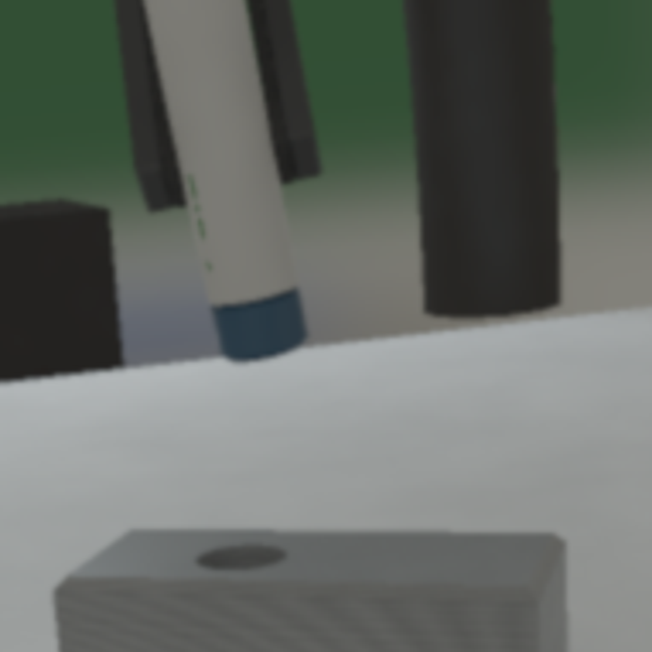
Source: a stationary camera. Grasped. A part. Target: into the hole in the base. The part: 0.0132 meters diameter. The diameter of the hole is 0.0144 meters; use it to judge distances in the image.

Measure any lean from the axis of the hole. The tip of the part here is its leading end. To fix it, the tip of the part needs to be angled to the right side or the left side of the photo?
It needs to be angled to the left side.

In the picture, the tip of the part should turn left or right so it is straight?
left

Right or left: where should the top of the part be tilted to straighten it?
right

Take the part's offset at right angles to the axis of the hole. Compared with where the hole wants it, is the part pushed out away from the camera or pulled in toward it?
Pulled in

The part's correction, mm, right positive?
-5.9 mm

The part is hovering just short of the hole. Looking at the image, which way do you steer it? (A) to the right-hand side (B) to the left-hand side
B

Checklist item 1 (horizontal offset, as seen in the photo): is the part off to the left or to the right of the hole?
Right
